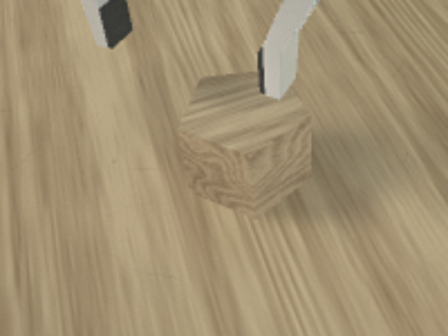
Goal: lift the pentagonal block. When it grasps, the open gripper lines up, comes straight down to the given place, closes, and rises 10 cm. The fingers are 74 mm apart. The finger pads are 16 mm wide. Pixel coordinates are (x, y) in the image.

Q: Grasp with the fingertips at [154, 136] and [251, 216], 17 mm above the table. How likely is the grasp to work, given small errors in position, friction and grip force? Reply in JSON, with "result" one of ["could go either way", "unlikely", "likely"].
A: {"result": "could go either way"}
